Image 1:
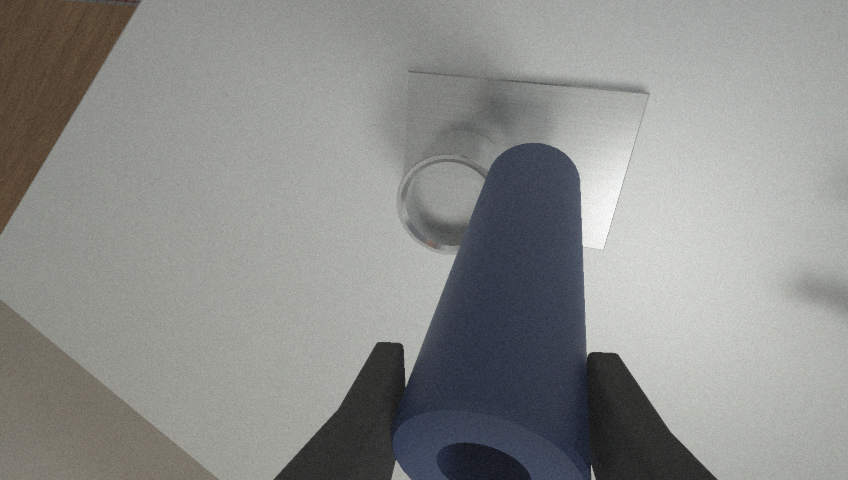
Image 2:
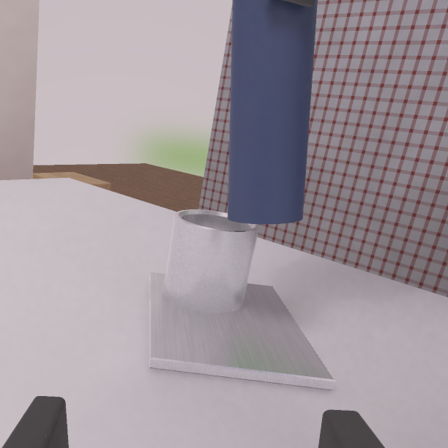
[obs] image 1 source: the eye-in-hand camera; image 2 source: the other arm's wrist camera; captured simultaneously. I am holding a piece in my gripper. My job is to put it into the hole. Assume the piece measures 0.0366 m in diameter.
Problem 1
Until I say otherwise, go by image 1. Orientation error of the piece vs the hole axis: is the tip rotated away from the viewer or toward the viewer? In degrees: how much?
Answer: Toward, 9°
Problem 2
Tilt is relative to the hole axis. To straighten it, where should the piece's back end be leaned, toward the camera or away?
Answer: It should be leaned toward the camera.
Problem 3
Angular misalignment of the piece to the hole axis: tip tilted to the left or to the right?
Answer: Right
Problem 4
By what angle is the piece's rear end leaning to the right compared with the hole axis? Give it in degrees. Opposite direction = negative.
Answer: -4
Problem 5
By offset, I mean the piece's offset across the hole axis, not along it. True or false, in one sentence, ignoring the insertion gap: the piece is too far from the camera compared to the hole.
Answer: False, it is not too far from the camera.
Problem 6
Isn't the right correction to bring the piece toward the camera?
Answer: No
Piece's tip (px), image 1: [531, 186]
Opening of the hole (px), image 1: [448, 207]
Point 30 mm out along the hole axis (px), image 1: [437, 234]
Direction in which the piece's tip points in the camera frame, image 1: [0.28, -0.54, 0.79]
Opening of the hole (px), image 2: [216, 219]
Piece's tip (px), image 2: [264, 218]
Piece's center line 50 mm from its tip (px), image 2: [269, 114]
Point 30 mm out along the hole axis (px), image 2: [225, 167]
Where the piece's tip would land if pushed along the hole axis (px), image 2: [259, 238]
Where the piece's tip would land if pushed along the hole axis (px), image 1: [531, 178]
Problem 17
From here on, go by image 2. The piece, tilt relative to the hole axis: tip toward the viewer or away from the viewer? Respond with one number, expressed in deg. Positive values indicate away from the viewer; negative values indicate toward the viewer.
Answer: -3
